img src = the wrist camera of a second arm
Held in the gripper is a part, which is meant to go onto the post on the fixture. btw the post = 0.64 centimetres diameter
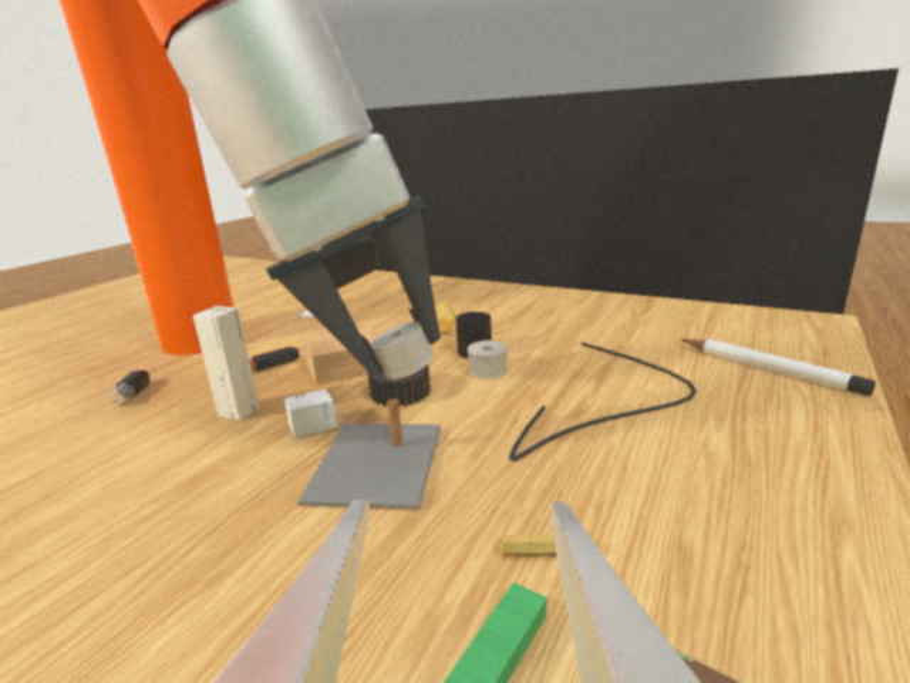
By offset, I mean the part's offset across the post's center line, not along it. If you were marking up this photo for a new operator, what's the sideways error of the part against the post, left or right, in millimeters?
Right, 12 mm
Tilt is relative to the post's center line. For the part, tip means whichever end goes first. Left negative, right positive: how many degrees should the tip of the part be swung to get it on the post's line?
-19°
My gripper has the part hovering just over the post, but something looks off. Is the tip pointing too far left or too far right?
Too far right.
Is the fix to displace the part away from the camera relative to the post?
Yes
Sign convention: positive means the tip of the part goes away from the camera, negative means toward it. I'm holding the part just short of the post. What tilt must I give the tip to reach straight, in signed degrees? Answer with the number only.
3
